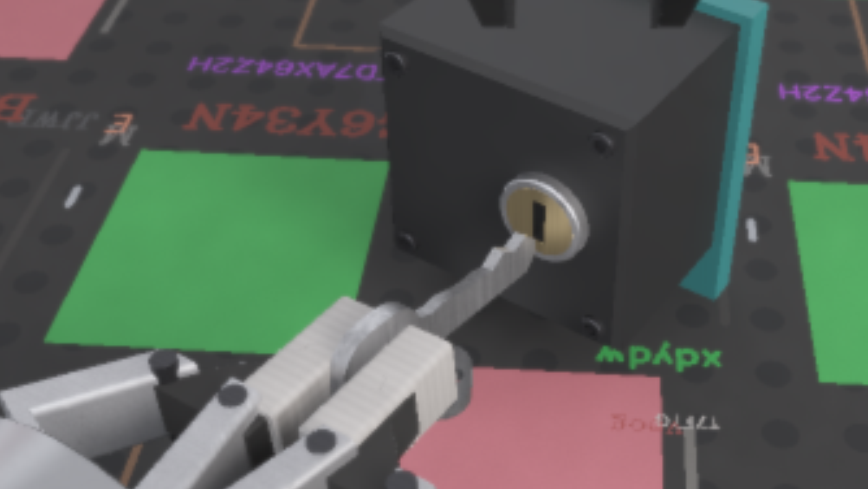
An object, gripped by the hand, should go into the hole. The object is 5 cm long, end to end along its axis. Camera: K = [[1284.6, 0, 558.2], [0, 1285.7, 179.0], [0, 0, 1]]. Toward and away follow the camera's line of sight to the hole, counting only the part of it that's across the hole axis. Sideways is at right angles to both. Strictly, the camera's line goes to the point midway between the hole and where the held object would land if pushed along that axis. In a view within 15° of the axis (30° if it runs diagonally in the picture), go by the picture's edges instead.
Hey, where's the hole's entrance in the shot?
(538, 222)
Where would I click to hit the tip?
(530, 243)
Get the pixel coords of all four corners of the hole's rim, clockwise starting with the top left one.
(532, 200), (545, 205), (544, 243), (532, 238)
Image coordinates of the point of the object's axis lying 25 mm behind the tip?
(441, 313)
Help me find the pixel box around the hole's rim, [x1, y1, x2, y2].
[532, 200, 545, 243]
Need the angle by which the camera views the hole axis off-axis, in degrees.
50 degrees
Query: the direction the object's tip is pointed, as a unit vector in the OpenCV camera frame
[0.60, -0.45, 0.66]
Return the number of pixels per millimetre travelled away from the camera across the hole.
3.5
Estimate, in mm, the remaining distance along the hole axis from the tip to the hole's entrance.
2.1 mm
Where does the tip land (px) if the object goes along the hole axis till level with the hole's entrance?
(537, 237)
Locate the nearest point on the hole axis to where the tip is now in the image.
(532, 227)
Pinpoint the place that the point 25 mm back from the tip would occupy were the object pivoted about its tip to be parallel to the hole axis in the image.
(450, 321)
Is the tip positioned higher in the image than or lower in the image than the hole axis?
Lower
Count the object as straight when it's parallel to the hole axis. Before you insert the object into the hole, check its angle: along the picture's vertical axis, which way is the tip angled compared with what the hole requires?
Down
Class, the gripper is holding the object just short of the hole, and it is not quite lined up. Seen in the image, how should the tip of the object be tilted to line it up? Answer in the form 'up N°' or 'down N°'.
up 5°
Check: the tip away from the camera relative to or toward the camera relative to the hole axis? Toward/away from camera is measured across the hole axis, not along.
Away
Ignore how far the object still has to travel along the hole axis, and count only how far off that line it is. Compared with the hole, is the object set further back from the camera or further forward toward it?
Further back
